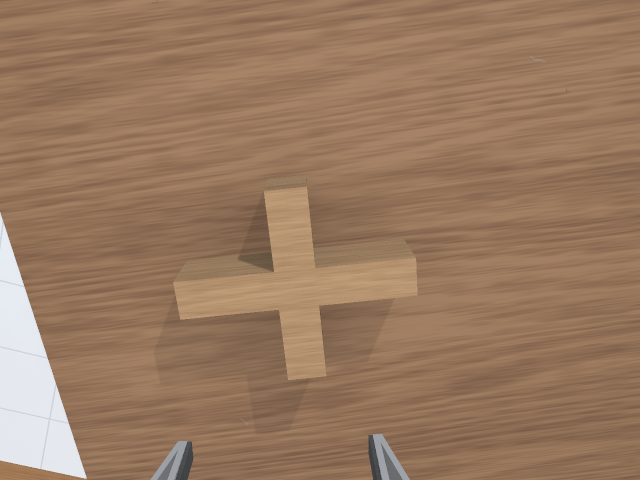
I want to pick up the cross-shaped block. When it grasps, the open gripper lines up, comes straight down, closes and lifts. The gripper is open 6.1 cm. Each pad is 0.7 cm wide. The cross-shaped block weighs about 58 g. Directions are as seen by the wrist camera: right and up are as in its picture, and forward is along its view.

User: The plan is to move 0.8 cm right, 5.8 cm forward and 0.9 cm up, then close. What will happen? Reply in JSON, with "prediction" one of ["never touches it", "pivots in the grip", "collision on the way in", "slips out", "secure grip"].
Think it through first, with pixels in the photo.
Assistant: Open fingertips: [241, 378] and [373, 374]
Their height above the table: 3.5 cm
Way in: clear.
Between the pads: nothing. They close 0.6 cm short of it.
Answer: {"prediction": "never touches it"}
